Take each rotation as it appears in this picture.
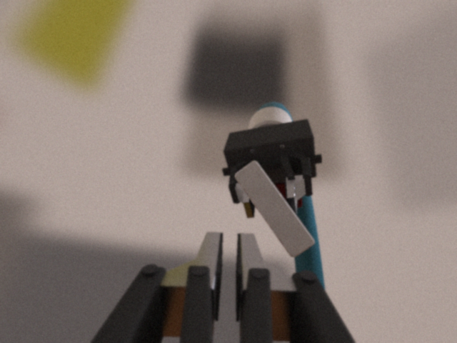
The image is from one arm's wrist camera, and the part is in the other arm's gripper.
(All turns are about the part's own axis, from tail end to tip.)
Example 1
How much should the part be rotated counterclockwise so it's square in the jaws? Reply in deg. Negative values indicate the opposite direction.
-29
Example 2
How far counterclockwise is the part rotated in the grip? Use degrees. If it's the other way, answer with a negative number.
29
